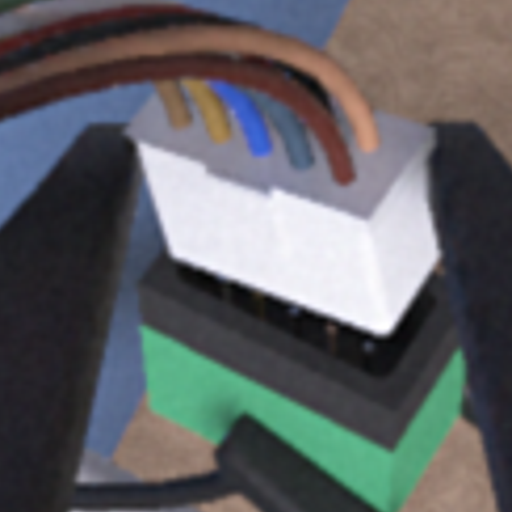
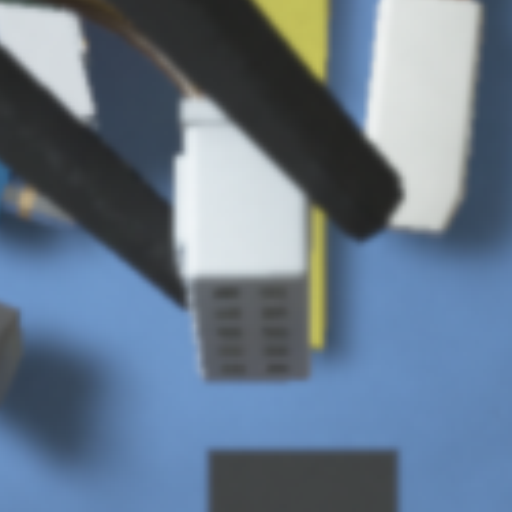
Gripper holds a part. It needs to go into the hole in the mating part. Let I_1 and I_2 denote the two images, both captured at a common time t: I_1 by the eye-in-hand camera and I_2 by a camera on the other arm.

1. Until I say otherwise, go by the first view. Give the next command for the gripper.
Swing the part's tail end 10° right and 5° to the near side, pivoting on its leading end. Shift the part 5.2 mm to the far side. Then guide it straight in.
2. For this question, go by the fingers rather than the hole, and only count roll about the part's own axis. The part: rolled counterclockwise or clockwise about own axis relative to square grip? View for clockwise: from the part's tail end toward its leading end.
Clockwise
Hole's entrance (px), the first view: [305, 286]
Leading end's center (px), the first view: [303, 252]
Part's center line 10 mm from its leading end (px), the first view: [286, 180]
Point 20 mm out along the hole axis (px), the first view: [307, 161]
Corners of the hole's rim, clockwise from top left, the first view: [230, 196], [441, 297], [385, 383], [170, 275]
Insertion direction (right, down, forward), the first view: [-0.01, 0.62, 0.78]
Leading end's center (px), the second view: [252, 332]
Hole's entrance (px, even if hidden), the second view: [303, 477]
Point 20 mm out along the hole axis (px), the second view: [303, 265]
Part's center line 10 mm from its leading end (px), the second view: [252, 233]
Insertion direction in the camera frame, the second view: [0.00, 1.00, -0.07]
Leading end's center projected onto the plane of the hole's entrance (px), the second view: [252, 472]
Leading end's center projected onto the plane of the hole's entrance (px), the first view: [303, 330]
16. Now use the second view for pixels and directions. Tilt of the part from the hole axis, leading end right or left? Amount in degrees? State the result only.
1° right
